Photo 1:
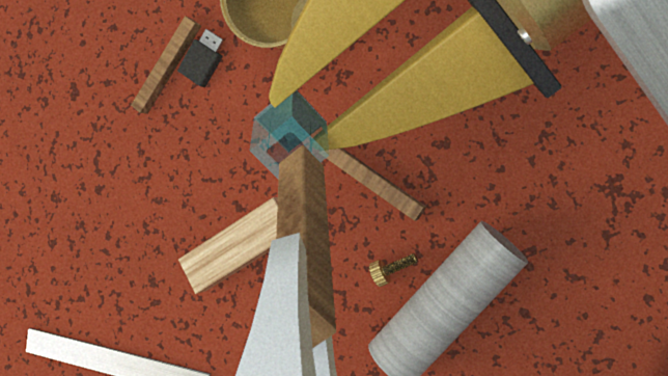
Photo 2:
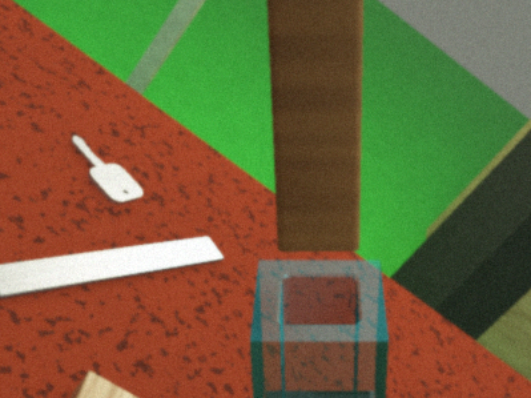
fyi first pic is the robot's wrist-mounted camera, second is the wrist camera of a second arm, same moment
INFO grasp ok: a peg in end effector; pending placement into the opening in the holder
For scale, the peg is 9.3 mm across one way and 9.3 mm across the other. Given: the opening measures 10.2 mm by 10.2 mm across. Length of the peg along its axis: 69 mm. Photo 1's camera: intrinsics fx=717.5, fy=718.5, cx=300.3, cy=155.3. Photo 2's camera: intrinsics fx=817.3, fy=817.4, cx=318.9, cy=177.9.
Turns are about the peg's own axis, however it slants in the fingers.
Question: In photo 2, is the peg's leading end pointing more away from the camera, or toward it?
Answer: away
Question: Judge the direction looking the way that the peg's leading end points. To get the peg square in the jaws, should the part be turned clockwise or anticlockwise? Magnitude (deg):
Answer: clockwise, 23 degrees
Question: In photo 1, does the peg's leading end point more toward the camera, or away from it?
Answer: away
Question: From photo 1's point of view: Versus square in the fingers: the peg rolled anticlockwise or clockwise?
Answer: anticlockwise
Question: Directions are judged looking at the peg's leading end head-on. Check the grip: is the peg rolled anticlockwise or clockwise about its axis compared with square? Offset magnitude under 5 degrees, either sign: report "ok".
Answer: clockwise
